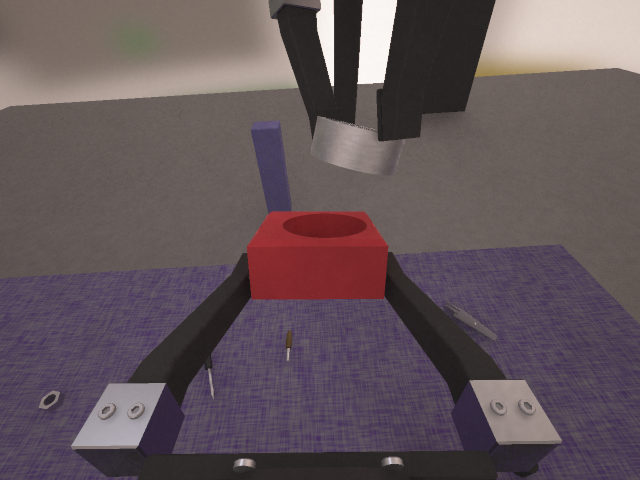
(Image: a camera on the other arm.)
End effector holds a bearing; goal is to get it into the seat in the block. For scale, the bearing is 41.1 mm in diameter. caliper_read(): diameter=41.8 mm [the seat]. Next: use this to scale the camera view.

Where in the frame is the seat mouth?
(324, 224)
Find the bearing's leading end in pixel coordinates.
(352, 162)
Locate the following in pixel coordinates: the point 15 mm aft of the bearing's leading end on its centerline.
(360, 129)
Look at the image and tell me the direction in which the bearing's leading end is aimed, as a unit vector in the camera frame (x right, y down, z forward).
[-0.22, 0.89, 0.40]
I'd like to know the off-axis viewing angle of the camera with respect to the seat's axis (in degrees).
73°
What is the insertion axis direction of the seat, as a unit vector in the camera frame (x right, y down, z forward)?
[0.00, 0.94, 0.33]
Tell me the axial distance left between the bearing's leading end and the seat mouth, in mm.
29.4 mm
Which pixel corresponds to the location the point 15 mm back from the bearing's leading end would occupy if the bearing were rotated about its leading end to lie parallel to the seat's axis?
(353, 129)
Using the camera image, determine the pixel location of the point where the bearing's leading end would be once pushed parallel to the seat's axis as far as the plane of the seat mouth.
(350, 221)
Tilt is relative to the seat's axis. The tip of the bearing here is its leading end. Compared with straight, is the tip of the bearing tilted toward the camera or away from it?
The tip is tilted 4° away from the camera.
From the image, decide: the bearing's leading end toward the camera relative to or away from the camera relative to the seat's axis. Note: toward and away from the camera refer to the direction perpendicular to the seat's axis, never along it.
away
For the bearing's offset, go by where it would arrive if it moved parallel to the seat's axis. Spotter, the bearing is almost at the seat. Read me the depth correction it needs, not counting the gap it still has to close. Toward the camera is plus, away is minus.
+4.7 mm
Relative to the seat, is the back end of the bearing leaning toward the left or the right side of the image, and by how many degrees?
Toward the right side, 13 degrees
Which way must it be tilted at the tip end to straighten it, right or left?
right
